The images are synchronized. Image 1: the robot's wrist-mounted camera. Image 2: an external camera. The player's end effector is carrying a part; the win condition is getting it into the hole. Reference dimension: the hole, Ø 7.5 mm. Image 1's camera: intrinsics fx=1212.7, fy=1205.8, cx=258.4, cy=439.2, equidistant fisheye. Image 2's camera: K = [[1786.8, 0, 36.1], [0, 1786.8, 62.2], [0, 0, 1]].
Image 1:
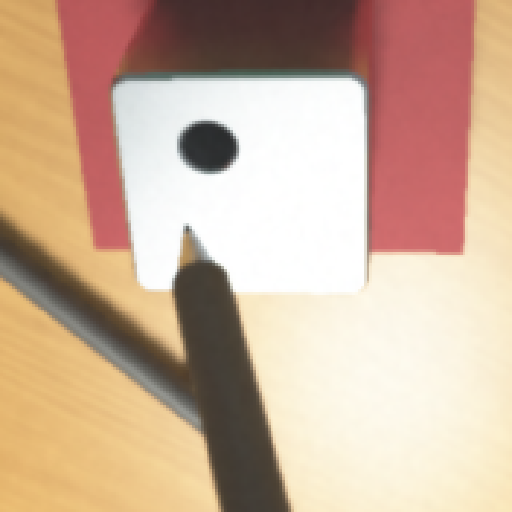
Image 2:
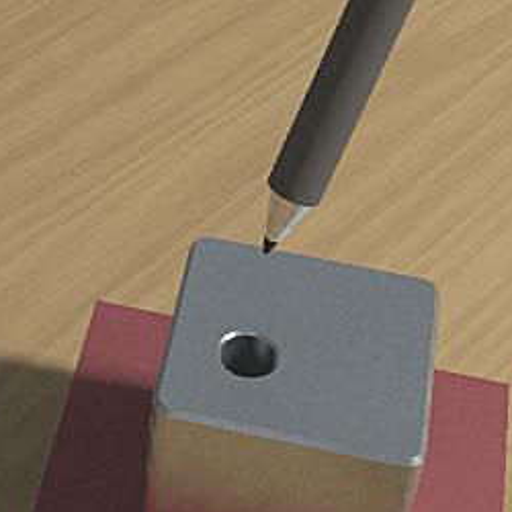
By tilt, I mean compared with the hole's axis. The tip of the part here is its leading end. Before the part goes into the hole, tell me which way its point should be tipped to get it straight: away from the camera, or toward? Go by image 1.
Away
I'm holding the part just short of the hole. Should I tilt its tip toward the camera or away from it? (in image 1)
Away from the camera.
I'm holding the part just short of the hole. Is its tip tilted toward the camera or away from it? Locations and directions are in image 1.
Toward the camera.
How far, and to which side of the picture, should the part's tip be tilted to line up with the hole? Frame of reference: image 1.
20° to the right
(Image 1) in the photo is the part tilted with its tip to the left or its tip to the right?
left
